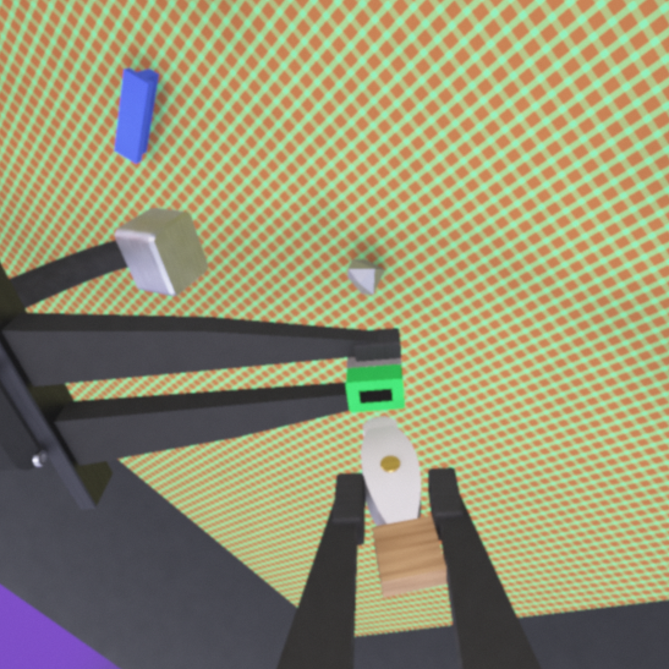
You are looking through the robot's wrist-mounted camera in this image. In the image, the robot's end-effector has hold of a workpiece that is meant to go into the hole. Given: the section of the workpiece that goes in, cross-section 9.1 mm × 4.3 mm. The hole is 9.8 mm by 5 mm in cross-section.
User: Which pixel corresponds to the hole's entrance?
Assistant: [375, 396]

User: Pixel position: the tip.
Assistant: [377, 419]

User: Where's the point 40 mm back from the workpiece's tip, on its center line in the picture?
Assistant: [407, 551]

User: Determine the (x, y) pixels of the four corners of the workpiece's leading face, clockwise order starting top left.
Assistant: [370, 418], [385, 416], [385, 421], [370, 423]

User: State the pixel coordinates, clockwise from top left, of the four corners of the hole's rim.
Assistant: [358, 391], [391, 388], [393, 401], [360, 403]

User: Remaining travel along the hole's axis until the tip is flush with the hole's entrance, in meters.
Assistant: 0.011 m

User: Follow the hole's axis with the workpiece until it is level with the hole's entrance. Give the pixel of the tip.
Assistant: [377, 392]

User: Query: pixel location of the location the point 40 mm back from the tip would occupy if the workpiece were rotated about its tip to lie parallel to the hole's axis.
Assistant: [381, 560]

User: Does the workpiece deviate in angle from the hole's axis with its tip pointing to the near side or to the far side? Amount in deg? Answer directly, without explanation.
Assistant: Far side, 3°

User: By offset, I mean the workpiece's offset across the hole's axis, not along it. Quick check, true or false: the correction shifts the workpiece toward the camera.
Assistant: False

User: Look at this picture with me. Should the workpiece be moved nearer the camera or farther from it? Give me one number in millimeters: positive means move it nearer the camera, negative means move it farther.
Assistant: -1 mm

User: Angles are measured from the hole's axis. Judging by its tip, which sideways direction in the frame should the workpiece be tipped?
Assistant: Right

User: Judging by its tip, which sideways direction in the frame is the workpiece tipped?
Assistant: Left
